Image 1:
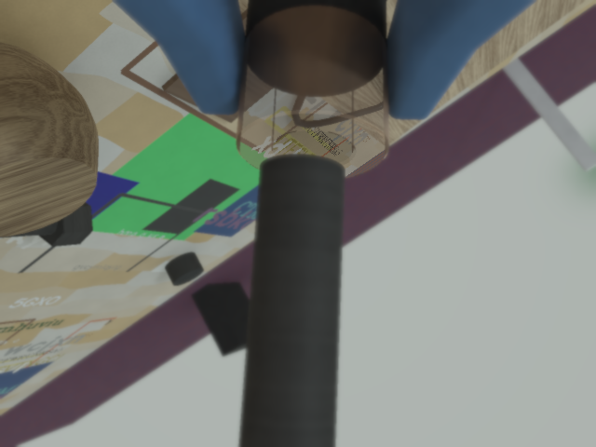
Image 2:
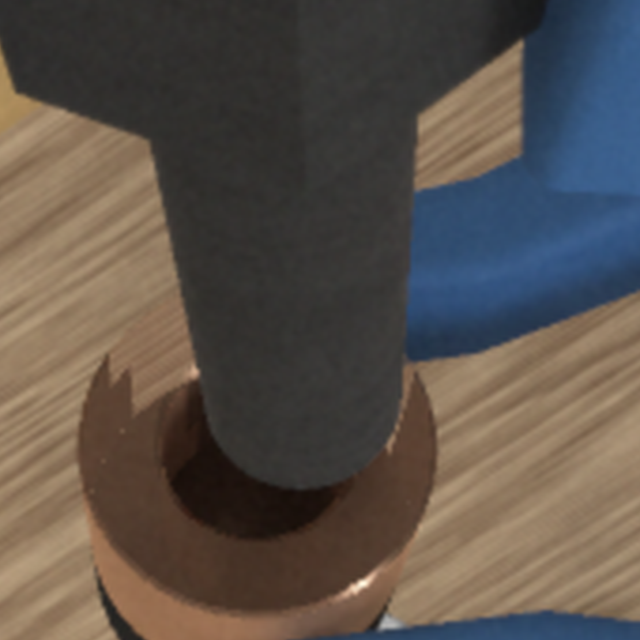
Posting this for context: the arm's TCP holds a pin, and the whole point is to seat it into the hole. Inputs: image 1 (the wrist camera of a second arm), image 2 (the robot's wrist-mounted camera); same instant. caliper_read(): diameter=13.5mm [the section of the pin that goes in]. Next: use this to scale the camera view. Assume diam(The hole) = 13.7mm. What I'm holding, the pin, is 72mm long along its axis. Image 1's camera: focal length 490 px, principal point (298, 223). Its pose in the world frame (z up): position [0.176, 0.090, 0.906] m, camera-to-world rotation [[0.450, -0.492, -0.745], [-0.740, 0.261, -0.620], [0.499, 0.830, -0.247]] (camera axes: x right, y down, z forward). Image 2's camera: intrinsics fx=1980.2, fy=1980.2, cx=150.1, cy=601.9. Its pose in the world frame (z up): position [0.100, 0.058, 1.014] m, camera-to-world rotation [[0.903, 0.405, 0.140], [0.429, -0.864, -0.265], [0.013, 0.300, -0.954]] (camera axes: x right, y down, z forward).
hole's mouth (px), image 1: (312, 152)
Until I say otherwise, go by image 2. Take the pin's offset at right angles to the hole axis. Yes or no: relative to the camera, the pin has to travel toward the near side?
Yes
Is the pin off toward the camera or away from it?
away
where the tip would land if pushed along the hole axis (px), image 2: (298, 418)
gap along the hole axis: 0.005 m
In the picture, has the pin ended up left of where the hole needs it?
No
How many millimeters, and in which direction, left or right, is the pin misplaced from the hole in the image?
3 mm, right
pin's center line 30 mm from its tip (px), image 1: (291, 366)
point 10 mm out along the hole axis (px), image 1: (310, 208)
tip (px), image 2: (302, 395)
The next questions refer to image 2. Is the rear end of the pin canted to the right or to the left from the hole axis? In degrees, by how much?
left, 4.9°
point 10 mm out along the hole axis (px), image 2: (263, 392)
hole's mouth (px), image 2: (257, 442)
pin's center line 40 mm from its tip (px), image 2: (280, 101)
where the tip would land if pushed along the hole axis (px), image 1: (303, 143)
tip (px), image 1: (302, 169)
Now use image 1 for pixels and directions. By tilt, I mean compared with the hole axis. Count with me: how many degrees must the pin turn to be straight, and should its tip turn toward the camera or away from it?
4.8 degrees, away from the camera.
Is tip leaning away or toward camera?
toward
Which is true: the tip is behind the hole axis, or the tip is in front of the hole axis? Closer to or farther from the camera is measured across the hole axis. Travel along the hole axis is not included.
in front
